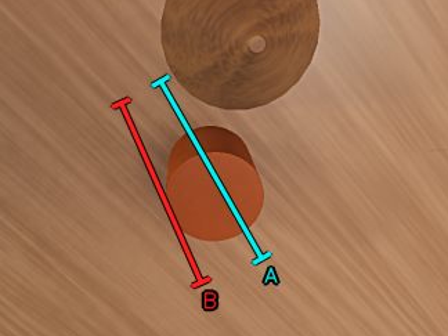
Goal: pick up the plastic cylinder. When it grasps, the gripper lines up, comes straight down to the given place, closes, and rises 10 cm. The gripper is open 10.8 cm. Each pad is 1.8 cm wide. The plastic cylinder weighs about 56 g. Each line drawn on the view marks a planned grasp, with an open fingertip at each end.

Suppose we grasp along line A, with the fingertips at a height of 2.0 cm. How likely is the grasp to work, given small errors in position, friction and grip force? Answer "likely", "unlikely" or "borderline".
likely
